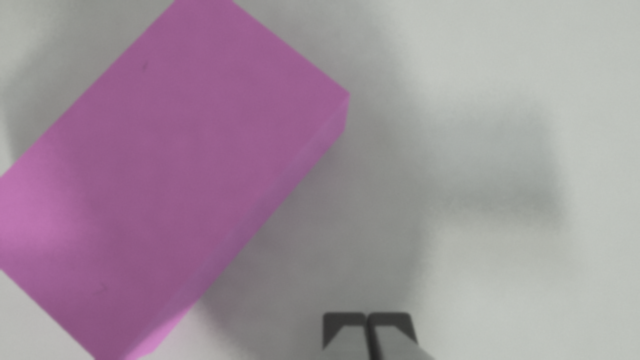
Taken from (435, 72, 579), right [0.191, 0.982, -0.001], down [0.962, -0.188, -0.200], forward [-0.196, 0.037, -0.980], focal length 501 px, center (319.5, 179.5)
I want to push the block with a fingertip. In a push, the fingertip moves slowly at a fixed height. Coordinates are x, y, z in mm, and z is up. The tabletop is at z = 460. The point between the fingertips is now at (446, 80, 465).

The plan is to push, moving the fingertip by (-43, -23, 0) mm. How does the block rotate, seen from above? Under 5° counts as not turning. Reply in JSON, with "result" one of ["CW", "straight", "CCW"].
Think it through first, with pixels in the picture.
The push goes from (366, 328) to (231, 158).
In the picture, it goes mostly up.
The center of mass is at (175, 171). Projected to the push's height, it's at (184, 178).
The push's line passes right of the center of mass.
Pushing up, right of the center of mass, turns it counterclockwise.
Answer: {"result": "CCW"}
